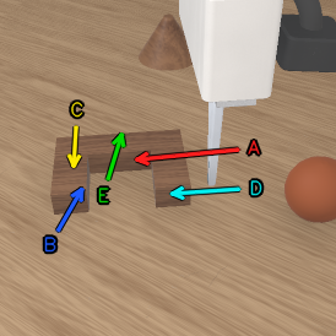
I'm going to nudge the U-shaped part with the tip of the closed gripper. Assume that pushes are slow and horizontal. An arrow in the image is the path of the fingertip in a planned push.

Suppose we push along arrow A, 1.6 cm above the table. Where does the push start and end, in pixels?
From (237, 149) to (137, 159)

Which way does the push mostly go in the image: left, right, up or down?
left

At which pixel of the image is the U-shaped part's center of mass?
(120, 165)

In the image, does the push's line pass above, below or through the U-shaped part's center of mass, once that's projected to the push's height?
Through it

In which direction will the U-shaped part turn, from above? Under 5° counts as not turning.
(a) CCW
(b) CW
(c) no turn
c
